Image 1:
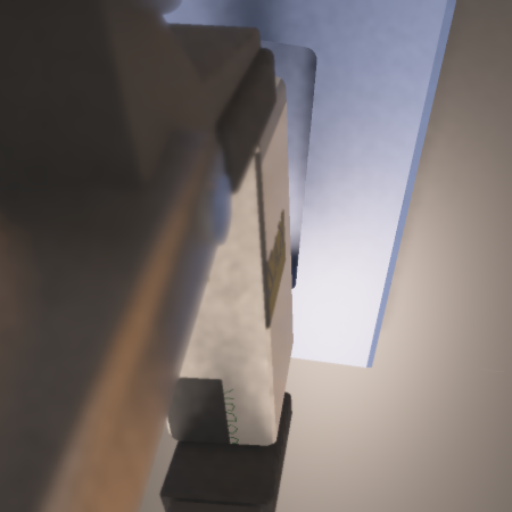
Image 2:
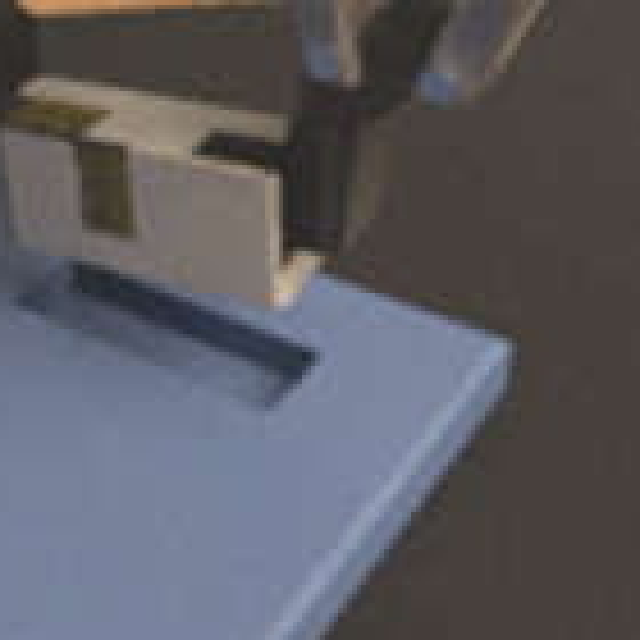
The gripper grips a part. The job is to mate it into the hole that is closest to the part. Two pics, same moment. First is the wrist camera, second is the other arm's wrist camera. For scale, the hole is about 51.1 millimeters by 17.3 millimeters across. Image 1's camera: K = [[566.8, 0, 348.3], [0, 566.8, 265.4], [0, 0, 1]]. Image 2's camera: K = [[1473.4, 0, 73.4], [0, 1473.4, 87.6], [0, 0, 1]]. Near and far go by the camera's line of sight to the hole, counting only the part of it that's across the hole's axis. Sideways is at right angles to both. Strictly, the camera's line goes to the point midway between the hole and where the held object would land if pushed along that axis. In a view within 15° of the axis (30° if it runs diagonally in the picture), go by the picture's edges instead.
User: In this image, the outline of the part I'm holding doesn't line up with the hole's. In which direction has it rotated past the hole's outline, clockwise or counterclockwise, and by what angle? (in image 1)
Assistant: Counterclockwise, 5.6°.
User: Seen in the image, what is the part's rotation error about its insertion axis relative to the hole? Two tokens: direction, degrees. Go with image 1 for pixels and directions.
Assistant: anticlockwise 5.6
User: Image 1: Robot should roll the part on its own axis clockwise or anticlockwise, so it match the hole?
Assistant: clockwise
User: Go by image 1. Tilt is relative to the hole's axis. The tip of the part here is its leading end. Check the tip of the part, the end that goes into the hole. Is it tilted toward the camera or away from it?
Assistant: Away from it
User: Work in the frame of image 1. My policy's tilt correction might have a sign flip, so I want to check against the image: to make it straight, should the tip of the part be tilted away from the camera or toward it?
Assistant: The tip should be tilted toward the camera.
